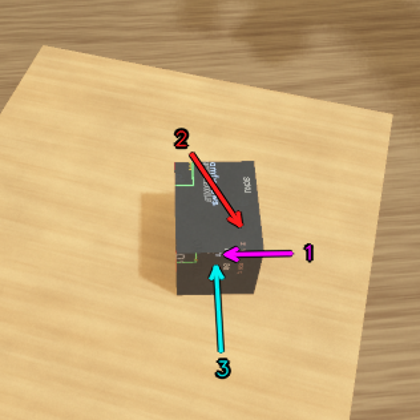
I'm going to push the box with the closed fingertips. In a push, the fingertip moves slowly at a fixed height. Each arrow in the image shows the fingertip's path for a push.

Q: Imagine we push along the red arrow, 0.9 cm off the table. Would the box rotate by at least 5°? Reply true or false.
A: true
